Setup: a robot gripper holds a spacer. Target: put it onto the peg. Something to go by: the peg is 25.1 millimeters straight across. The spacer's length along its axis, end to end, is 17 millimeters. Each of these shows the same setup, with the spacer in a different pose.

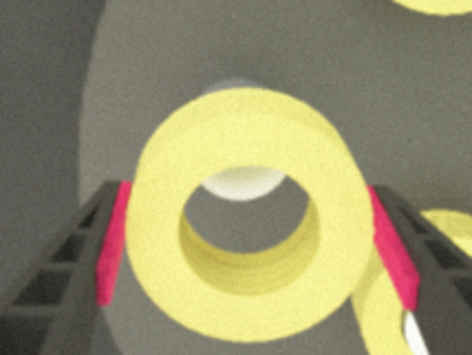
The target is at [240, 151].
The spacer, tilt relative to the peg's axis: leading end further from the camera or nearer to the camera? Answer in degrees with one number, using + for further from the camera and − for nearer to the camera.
0
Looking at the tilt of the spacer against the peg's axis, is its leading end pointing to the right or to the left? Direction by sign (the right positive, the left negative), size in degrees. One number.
0
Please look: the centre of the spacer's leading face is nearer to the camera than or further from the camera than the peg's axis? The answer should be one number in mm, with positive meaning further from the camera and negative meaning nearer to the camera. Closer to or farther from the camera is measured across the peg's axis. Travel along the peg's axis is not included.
0.0
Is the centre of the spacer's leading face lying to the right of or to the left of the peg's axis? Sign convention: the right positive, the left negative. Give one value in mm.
0.0
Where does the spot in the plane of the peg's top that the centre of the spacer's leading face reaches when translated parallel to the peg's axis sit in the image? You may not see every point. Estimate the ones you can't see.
[240, 151]
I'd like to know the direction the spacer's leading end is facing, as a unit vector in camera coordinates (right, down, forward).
[0.00, -0.26, 0.97]

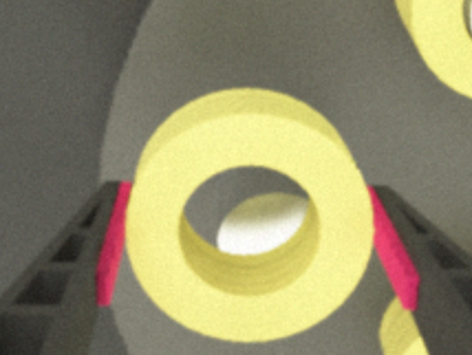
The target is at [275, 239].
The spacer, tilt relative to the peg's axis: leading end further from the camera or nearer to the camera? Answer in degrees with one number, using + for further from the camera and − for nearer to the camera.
+13
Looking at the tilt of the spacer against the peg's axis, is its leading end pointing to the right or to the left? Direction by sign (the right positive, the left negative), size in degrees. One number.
-1
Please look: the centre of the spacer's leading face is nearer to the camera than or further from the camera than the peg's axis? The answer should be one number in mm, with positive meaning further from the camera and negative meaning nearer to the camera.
-16.7
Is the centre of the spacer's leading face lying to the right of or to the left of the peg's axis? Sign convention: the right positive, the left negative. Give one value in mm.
-5.4
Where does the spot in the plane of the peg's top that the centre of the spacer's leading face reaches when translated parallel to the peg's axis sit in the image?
[244, 180]
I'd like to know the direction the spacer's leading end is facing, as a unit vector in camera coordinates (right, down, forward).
[0.00, -0.26, 0.97]

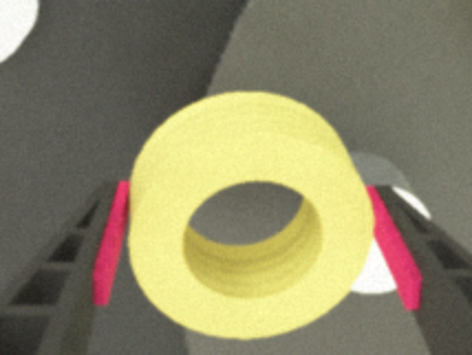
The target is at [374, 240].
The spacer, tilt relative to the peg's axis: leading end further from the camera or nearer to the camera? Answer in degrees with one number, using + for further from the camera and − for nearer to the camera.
-10
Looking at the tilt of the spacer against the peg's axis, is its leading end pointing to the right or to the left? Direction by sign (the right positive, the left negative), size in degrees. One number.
-2
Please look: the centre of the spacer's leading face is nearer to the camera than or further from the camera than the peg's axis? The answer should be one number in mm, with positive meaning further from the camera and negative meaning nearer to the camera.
-20.7
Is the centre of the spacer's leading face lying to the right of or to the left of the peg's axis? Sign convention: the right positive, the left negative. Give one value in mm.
-24.0
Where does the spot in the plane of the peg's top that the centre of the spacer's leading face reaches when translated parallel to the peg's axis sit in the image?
[240, 184]
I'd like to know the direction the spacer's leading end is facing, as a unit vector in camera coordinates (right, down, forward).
[-0.08, -0.41, 0.91]
